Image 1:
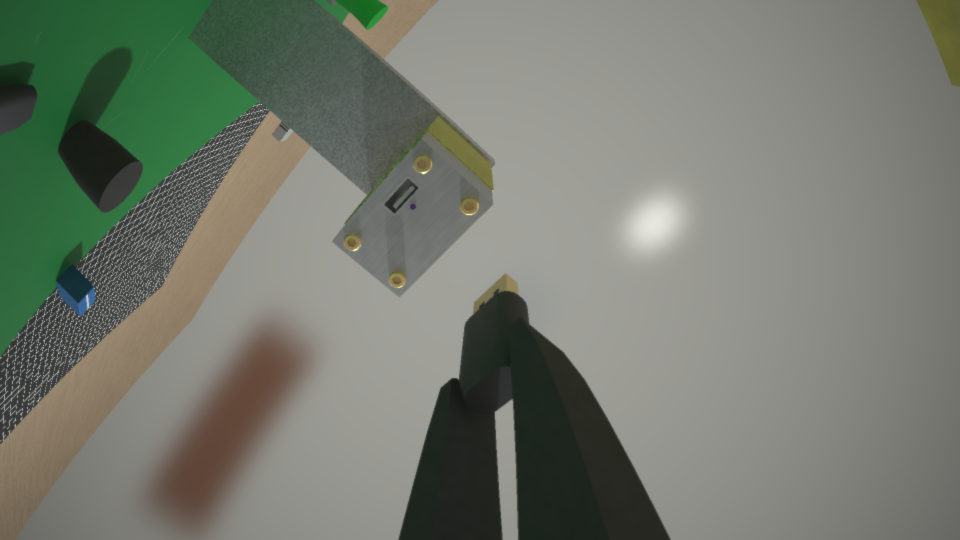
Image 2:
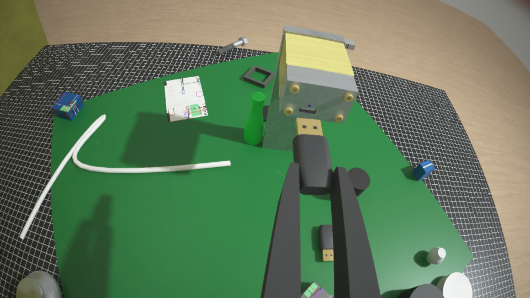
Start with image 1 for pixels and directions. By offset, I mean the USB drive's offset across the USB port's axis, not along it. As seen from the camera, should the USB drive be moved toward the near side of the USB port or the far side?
near
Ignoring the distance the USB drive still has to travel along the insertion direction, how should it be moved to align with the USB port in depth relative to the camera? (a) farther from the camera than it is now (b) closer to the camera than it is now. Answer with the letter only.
b
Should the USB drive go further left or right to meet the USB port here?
left
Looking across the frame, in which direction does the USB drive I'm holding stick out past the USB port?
To the right.
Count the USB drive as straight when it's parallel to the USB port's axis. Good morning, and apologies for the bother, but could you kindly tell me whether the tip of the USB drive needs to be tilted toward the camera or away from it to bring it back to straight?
Away
